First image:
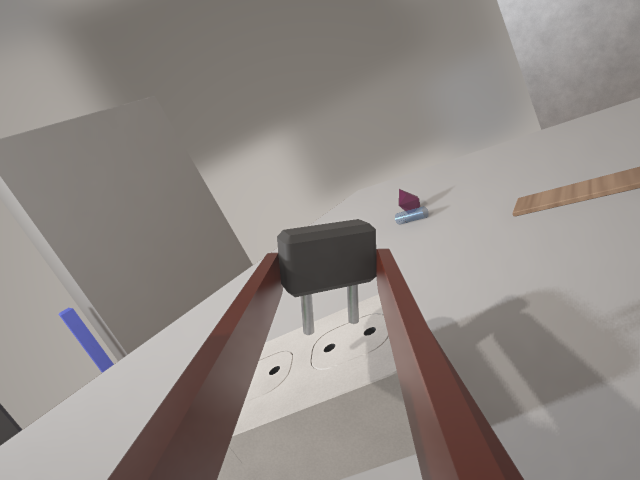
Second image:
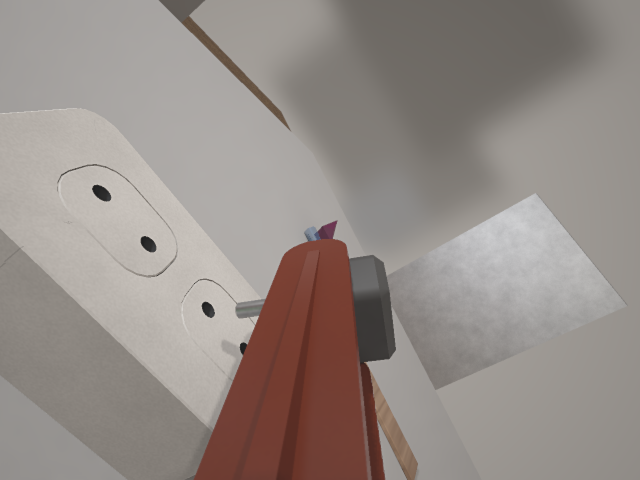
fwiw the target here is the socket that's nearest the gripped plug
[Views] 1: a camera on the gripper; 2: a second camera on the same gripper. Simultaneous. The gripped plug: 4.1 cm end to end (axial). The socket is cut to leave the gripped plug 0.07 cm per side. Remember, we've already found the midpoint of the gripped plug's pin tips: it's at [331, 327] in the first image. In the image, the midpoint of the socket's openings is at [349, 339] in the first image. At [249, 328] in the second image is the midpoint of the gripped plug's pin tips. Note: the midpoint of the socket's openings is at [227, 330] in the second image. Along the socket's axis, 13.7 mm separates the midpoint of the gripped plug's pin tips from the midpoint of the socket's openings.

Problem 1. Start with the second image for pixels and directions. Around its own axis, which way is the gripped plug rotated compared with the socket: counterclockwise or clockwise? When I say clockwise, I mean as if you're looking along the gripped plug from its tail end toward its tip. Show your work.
Across its tip, its midline runs from [248, 335] to [249, 322]
Matched to the socket, that would run from [247, 333] to [250, 324]
So it's rolled about 24° counterclockwise
Answer: Counterclockwise
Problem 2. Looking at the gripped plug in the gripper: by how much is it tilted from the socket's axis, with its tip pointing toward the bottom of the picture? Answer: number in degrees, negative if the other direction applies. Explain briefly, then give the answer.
Tip at [249, 328]
30 mm back along its center line: [351, 314]
If it were straight, that would be at [335, 278]
The difference has a component of 40.7 px toward the bottom of the picture
At about 3.71 px/mm, that's 40.7 / 3.71 = 11.0 mm
Its tail end leans asin(11.0 / 30) = 22° that way, so its tip points toward the top of the picture
Answer: -22
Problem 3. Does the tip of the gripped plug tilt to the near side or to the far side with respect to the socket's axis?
Near side
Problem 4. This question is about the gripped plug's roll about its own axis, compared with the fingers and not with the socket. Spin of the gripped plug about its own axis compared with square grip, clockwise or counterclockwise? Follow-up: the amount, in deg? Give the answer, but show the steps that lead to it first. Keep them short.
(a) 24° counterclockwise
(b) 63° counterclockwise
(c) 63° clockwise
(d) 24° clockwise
Across its tip, its midline runs from [248, 335] to [249, 322]
Square in the fingers, that would run from [247, 333] to [250, 324]
So it's rolled about 24° counterclockwise
Answer: a
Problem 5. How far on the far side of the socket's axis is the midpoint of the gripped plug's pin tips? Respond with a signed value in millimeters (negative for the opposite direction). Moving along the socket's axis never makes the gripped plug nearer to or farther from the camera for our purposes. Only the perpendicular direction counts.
-10.2
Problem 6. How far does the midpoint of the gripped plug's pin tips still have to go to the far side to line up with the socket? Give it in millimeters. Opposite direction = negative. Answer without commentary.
+10.2
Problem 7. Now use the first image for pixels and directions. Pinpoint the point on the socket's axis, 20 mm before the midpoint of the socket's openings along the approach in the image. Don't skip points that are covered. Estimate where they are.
[328, 301]
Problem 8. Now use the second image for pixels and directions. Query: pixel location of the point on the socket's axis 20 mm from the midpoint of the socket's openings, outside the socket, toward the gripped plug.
[275, 302]
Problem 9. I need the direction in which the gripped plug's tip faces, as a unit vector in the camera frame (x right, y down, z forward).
[-0.98, 0.16, 0.13]
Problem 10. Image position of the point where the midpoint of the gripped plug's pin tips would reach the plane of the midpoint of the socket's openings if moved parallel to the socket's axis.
[214, 348]
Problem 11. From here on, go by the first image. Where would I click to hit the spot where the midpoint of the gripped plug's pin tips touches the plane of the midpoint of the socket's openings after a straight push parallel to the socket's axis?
[347, 355]
